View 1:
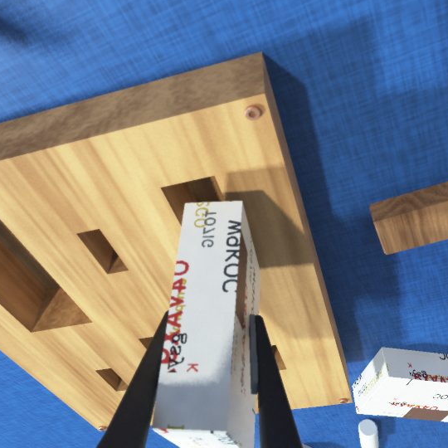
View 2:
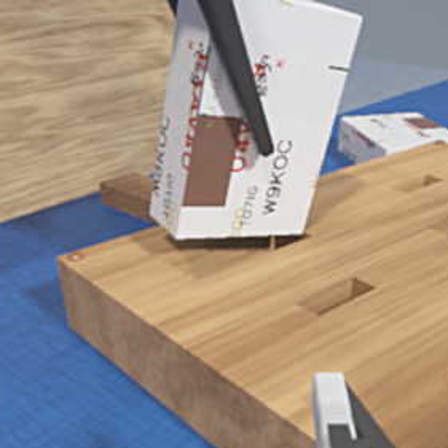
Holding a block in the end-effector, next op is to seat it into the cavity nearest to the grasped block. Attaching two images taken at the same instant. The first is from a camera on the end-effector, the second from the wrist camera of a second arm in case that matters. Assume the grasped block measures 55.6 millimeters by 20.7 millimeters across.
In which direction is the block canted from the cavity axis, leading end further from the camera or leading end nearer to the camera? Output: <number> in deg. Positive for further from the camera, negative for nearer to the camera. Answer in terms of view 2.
-2
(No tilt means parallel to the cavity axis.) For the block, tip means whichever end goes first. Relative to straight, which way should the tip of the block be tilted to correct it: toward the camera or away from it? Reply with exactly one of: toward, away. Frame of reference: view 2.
away
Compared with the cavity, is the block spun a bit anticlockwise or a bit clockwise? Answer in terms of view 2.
clockwise
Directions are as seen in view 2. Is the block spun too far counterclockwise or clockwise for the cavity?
Clockwise
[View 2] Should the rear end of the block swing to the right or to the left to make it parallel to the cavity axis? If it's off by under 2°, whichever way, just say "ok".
left
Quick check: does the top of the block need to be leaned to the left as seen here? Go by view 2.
Yes.
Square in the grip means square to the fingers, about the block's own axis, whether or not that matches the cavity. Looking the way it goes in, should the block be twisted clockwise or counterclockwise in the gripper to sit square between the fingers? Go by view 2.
It should be twisted clockwise in the gripper.
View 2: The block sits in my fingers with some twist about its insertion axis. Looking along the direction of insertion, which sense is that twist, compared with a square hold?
Counterclockwise
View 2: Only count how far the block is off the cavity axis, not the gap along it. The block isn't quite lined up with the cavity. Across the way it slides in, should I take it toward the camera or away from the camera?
toward
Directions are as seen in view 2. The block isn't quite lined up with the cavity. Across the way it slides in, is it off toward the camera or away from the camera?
away
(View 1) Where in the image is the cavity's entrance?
(211, 231)
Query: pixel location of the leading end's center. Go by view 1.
(226, 240)
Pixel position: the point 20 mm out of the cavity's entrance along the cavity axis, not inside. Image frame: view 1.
(208, 269)
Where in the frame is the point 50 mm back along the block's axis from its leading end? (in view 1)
(216, 367)
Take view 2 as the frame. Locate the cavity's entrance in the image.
(239, 247)
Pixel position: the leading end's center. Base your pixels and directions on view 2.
(228, 225)
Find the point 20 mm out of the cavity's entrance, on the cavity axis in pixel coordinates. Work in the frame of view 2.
(239, 194)
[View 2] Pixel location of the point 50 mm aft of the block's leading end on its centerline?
(258, 82)
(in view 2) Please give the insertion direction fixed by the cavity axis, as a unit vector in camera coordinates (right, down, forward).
[0.00, 0.80, 0.59]
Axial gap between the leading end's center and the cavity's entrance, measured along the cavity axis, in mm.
6.4 mm
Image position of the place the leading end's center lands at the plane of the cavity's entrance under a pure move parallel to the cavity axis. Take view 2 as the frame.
(228, 241)
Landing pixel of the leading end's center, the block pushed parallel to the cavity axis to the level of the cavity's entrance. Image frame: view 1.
(227, 229)
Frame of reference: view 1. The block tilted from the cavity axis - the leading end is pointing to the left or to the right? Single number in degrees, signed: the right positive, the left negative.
+2
